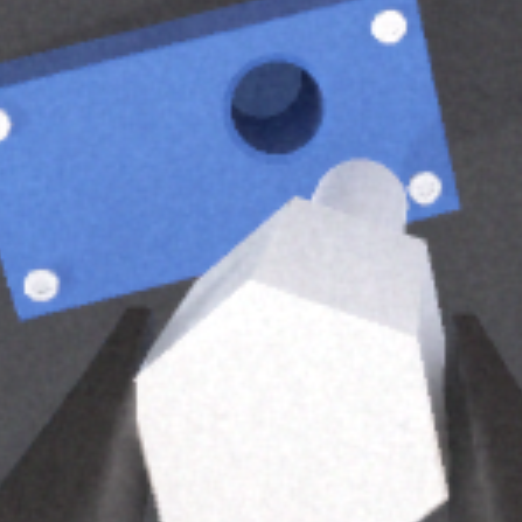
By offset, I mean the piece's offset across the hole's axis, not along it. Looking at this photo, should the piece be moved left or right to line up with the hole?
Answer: It should be moved left.
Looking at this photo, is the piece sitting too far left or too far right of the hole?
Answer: It's sitting too far right.
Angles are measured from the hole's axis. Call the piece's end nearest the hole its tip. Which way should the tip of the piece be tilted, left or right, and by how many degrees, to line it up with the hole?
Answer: Left, 12 degrees
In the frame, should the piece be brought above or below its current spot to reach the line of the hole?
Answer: Above
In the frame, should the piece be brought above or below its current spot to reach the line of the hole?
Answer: Above
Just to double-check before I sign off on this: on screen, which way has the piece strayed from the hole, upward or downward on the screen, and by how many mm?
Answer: Downward, 14.3 mm
